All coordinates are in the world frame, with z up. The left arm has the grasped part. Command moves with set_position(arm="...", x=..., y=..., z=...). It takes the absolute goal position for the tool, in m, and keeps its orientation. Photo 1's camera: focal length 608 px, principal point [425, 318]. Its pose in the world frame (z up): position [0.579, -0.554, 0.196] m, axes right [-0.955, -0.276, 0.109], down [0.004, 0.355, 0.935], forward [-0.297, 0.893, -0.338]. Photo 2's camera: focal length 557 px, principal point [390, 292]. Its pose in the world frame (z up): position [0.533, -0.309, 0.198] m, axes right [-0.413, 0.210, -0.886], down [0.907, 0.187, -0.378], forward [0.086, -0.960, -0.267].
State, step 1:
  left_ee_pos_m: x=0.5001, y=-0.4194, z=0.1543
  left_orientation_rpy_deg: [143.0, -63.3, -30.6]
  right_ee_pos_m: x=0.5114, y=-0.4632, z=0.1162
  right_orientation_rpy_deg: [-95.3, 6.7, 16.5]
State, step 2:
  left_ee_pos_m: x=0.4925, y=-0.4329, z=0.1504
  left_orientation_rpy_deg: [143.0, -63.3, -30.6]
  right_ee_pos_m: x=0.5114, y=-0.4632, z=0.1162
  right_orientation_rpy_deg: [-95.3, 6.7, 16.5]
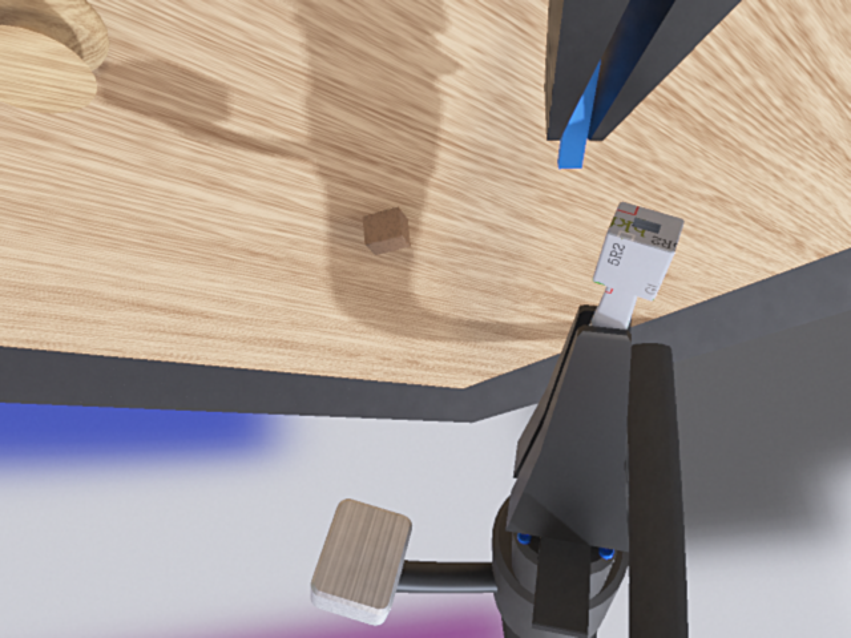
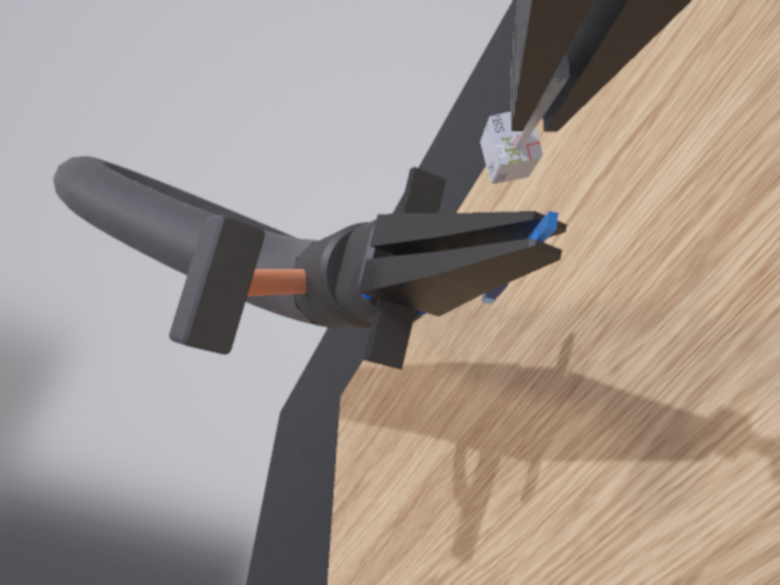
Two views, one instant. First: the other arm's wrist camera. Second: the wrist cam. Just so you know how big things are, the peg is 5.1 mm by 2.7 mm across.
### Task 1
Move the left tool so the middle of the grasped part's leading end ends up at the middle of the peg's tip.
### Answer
set_position(arm="left", x=0.5028, y=-0.4261, z=0.1320)

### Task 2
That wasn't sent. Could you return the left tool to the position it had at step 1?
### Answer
set_position(arm="left", x=0.5001, y=-0.4194, z=0.1543)
